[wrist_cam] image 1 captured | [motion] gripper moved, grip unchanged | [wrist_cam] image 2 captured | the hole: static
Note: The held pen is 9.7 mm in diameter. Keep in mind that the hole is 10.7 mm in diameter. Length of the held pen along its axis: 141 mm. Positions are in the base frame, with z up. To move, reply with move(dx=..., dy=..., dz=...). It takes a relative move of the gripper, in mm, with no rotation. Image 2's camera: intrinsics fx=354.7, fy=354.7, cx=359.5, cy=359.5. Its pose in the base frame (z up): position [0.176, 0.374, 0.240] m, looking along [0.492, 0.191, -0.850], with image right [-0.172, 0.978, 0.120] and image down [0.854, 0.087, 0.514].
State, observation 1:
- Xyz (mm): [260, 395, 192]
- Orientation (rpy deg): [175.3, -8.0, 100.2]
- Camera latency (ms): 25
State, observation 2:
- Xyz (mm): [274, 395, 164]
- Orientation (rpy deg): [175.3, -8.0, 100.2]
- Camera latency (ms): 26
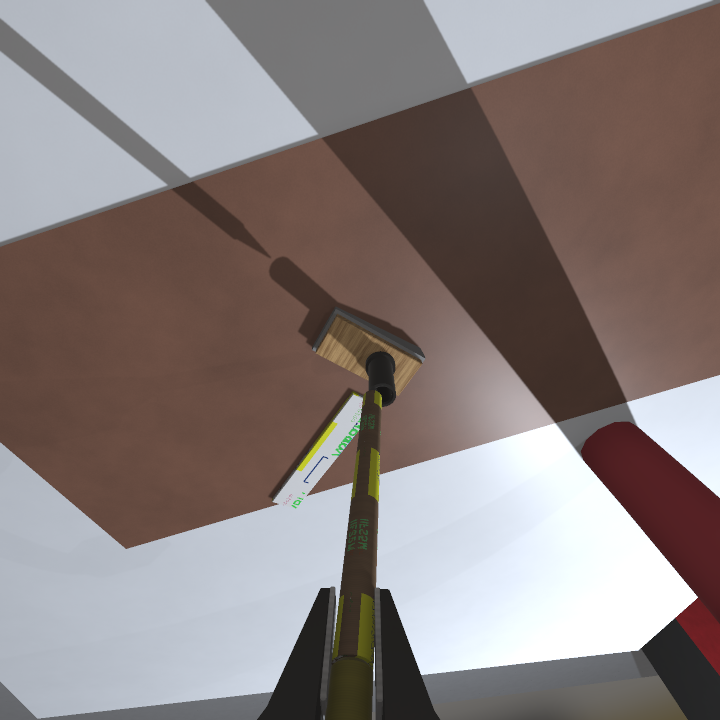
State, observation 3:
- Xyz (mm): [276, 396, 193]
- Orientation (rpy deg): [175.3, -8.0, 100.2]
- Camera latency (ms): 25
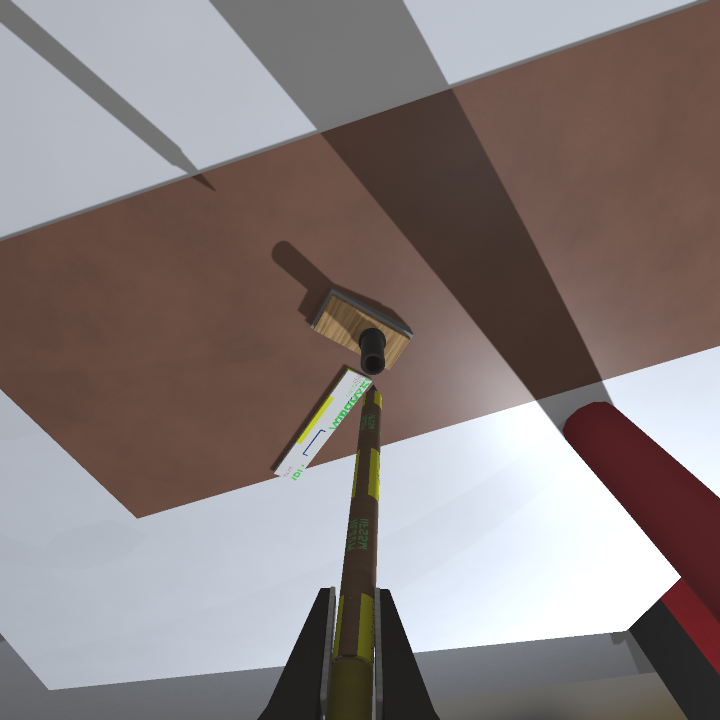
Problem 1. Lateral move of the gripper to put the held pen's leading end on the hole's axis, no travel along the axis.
move(dx=2, dy=0, dz=0)

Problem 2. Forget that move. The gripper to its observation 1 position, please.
move(dx=-16, dy=-1, dz=-1)

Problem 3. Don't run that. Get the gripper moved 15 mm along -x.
move(dx=-15, dy=0, dz=0)
